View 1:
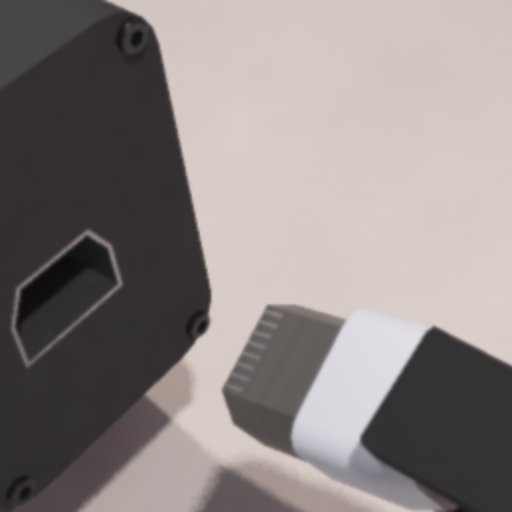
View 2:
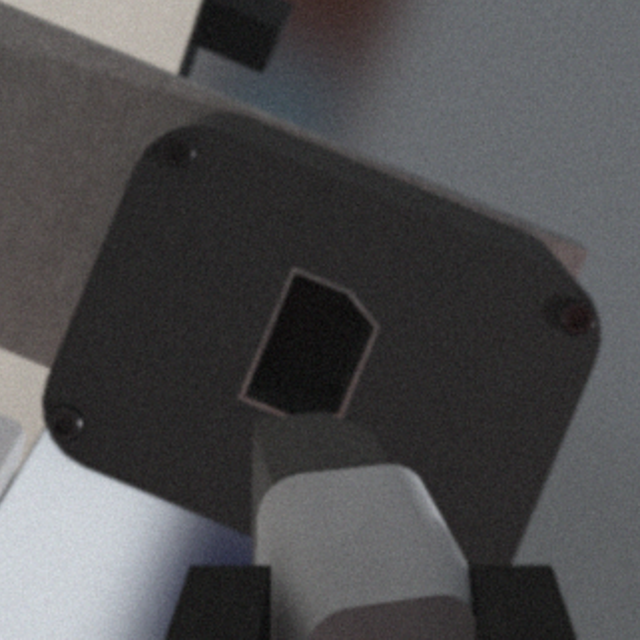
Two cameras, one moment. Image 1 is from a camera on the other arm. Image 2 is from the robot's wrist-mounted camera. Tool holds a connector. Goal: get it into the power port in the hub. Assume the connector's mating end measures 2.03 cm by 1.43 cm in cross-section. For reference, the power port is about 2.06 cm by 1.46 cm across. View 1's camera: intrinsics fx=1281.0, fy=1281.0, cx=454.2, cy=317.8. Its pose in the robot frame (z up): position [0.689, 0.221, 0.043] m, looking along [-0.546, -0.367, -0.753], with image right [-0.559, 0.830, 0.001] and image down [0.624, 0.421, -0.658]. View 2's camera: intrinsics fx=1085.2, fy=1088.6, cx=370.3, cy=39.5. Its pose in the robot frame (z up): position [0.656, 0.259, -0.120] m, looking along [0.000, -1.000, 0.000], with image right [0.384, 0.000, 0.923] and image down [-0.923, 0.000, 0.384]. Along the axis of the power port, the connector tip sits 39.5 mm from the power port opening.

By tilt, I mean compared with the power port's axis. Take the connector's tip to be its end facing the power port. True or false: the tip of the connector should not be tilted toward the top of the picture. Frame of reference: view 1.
False
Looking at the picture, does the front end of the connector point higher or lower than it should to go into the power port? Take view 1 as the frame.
lower
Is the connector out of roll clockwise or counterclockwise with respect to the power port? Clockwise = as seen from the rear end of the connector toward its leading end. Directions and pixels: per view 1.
counterclockwise
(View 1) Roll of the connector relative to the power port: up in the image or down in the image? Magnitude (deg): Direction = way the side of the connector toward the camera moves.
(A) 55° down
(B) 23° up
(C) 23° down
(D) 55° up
C
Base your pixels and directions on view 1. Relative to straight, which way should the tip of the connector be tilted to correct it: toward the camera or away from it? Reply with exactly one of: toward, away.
toward
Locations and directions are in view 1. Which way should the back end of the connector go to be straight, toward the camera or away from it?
Away from the camera, by 13°.
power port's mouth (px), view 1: (64, 292)
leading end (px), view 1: (269, 367)
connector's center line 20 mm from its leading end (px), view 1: (372, 402)
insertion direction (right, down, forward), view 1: [-0.83, -0.42, 0.37]
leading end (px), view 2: (312, 494)
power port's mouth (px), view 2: (313, 352)
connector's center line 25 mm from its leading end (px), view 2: (361, 628)
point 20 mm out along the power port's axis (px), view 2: (305, 394)
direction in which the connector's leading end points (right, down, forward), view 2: [-0.24, -0.11, 0.96]
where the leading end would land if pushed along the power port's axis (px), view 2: (326, 387)
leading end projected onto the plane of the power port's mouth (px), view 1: (78, 260)
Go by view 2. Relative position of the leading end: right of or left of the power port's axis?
right
